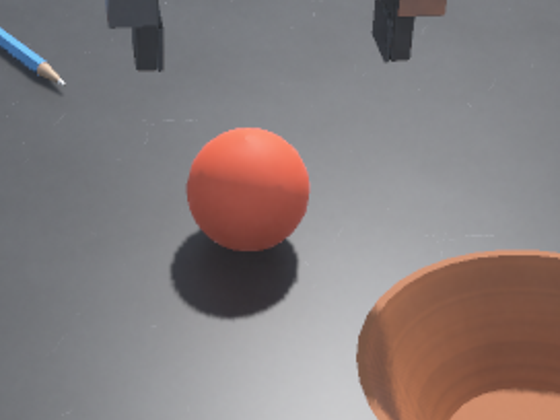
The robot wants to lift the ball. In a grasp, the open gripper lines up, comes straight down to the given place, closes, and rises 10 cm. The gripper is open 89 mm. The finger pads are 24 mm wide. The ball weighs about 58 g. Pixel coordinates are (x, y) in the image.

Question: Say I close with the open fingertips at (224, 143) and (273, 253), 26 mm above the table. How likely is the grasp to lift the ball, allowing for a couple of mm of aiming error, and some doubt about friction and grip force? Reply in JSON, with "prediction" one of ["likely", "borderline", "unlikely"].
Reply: {"prediction": "likely"}
